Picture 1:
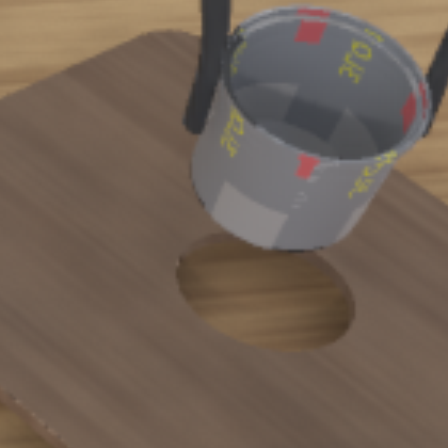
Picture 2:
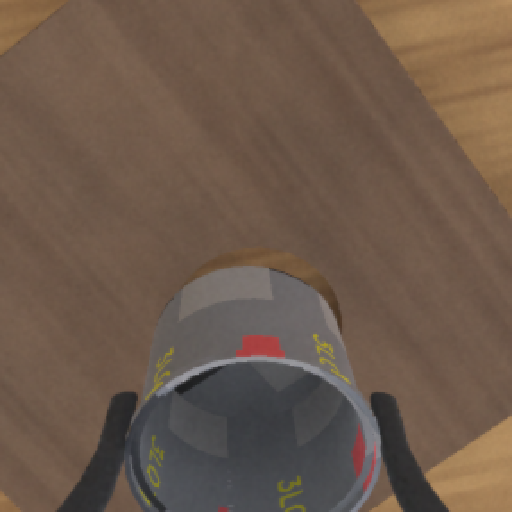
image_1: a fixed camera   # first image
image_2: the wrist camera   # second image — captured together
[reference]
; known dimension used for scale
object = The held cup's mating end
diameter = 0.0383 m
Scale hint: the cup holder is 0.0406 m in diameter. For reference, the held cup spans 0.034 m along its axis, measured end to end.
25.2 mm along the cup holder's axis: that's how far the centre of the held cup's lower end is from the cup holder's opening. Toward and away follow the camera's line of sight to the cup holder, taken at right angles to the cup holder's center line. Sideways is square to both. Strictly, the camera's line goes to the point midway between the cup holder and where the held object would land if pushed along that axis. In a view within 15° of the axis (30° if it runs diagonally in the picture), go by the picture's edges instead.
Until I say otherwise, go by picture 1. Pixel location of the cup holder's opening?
(265, 289)

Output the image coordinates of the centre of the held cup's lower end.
(275, 184)

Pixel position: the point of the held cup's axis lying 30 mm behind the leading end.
(319, 95)

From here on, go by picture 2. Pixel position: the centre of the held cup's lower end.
(246, 346)

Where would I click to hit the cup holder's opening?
(255, 329)

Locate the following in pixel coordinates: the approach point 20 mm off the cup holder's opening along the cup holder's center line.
(260, 366)

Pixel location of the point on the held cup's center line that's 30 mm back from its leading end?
(252, 444)

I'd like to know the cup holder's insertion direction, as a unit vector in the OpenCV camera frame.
[-0.04, -0.27, 0.96]

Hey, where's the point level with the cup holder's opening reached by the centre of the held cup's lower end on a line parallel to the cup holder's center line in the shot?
(242, 300)

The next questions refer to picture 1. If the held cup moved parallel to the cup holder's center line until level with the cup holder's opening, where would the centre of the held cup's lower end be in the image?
(245, 267)

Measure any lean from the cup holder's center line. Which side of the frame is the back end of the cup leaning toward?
Right

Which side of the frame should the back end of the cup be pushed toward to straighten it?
Left

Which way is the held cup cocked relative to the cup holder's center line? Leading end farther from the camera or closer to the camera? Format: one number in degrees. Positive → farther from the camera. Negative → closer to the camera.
+9.8

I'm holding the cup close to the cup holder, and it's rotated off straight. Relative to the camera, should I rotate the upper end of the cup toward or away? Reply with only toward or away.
away

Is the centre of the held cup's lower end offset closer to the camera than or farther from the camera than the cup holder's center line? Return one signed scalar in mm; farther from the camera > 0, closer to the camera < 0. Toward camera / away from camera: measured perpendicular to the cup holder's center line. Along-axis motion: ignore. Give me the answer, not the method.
+5.3

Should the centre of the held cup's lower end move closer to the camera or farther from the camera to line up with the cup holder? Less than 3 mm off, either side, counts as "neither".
closer

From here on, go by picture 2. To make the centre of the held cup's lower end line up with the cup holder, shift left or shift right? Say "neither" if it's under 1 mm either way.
right

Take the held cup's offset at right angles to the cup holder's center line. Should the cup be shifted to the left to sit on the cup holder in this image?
No

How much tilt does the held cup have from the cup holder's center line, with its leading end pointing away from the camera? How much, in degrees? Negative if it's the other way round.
-10.7
